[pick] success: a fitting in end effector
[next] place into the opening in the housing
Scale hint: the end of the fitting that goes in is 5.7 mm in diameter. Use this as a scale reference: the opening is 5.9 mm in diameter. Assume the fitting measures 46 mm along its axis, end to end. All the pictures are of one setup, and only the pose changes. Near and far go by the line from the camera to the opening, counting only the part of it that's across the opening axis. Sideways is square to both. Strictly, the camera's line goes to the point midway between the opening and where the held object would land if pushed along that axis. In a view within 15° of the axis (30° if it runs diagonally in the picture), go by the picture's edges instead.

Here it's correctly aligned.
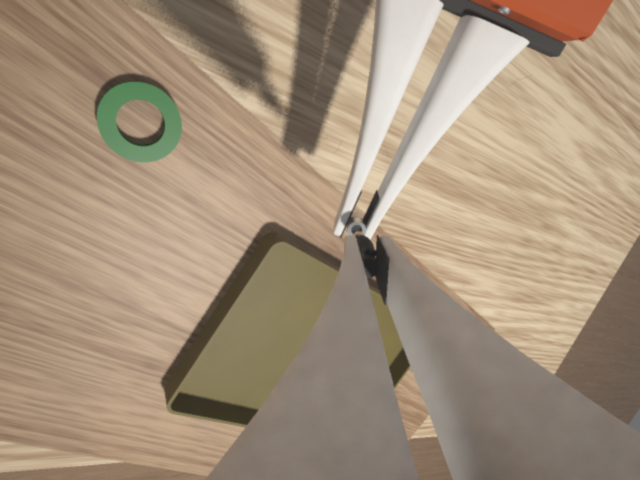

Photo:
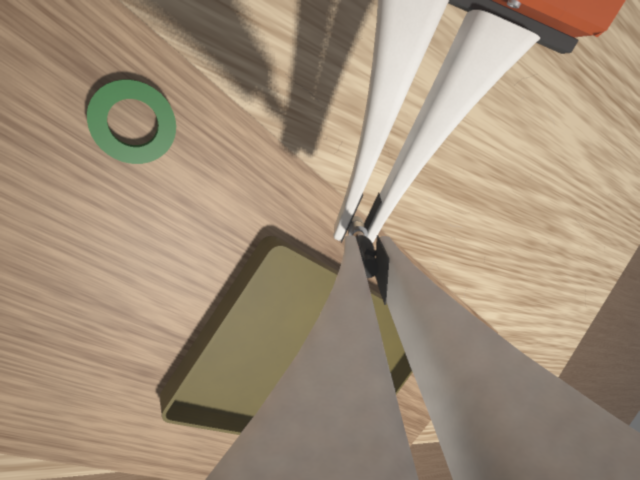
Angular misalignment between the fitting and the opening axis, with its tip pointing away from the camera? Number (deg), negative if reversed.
0

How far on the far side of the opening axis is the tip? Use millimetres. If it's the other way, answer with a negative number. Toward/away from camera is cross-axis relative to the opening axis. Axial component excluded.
0.0

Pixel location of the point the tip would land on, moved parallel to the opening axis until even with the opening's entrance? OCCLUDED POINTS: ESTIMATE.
(358, 235)

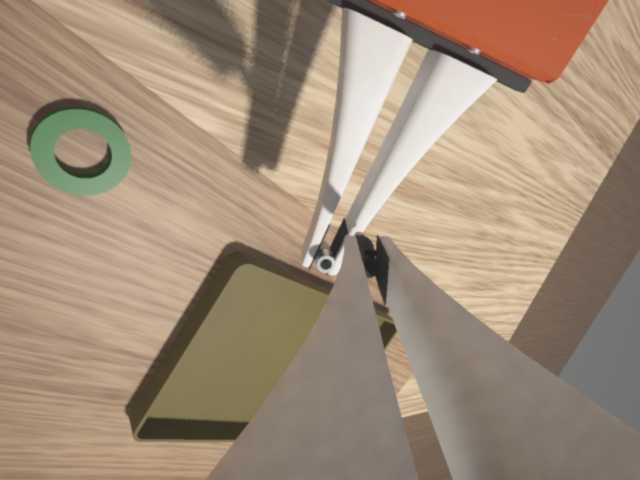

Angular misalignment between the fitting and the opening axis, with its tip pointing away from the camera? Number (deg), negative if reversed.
+7

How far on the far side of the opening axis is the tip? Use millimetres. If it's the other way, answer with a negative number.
-8.8

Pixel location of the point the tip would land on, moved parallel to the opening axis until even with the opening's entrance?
(357, 234)

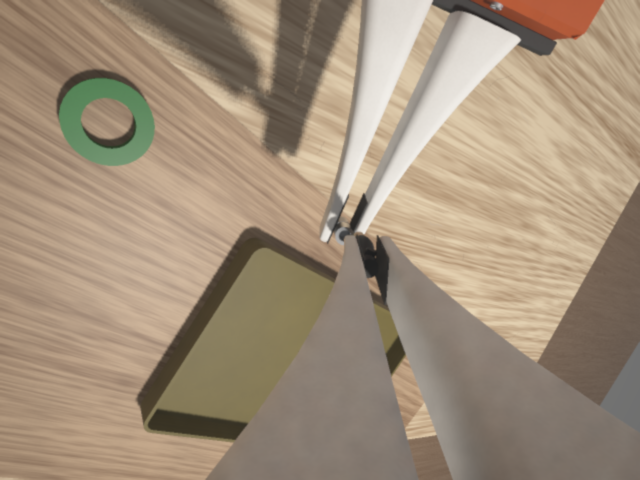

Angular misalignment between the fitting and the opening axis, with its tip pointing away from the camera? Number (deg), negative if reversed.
+2

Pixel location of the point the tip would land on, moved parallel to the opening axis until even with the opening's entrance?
(358, 235)

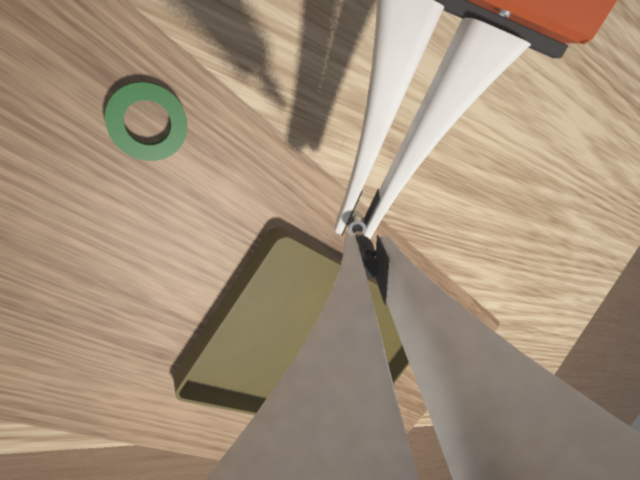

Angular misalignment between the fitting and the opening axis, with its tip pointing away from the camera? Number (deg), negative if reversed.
+2

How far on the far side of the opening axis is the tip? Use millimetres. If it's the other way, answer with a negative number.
-1.2

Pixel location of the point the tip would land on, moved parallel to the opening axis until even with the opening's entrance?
(357, 227)

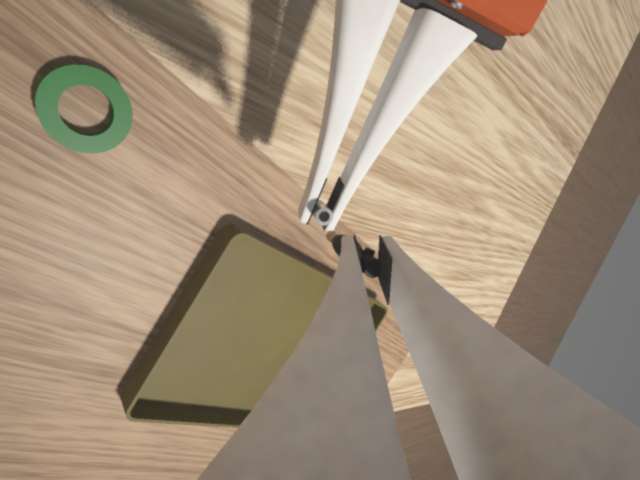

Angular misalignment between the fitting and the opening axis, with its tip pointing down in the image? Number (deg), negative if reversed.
-1

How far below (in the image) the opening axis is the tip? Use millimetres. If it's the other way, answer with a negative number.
+4.7

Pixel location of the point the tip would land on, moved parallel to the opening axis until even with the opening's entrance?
(323, 225)

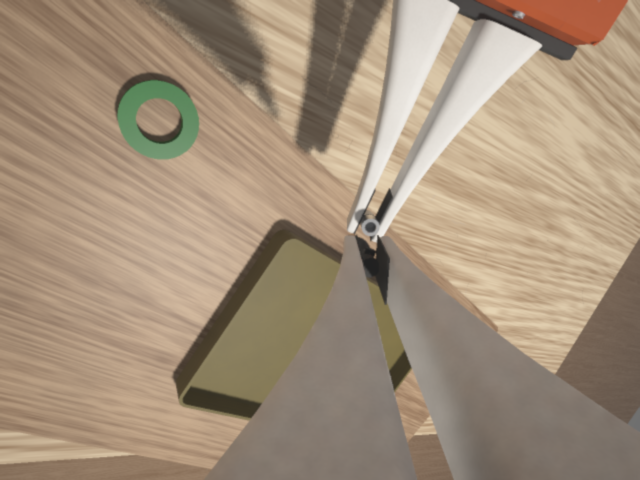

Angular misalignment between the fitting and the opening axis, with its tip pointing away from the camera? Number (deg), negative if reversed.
0

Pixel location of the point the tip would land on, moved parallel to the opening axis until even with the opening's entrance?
(349, 229)

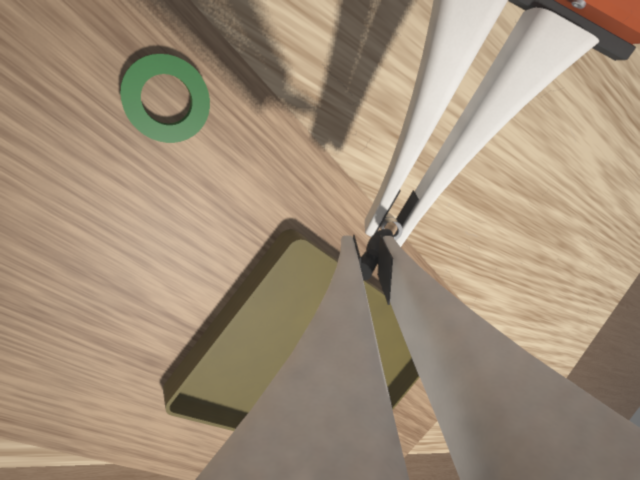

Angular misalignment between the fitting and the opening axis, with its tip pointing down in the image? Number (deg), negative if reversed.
-10

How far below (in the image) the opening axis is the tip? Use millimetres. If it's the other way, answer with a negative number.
-2.4

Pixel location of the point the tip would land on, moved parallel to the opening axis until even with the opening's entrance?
(391, 226)
